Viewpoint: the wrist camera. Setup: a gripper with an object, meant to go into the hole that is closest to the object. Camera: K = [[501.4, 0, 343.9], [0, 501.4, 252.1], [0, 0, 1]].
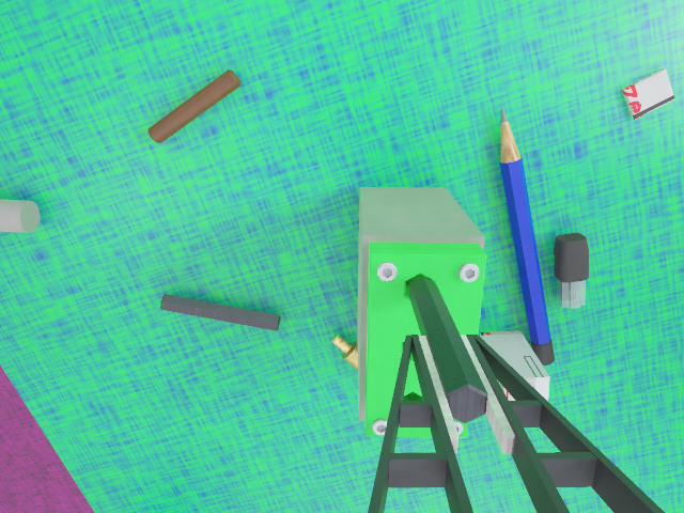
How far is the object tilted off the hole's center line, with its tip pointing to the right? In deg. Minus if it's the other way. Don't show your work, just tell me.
-1.3
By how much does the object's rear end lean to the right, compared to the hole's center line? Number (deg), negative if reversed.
1.3
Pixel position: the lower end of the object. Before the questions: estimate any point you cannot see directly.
[422, 289]
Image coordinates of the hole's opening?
[419, 289]
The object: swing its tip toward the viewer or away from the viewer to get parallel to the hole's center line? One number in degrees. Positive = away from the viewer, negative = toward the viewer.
-1.2
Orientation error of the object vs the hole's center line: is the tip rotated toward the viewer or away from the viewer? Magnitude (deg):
Away, 1.2°
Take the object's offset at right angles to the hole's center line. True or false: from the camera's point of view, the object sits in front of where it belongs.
True
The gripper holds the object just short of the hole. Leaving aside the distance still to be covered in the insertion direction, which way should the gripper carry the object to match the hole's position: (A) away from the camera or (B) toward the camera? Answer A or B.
A
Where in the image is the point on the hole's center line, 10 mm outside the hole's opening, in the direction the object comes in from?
[423, 302]
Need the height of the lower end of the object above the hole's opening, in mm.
3.3 mm
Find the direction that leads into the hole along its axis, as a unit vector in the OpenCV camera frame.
[0.02, -0.34, 0.94]
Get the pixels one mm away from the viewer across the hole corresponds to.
2.8
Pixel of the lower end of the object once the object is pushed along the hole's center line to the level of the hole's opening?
[421, 285]
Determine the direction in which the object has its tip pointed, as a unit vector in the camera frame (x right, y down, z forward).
[0.00, -0.31, 0.95]
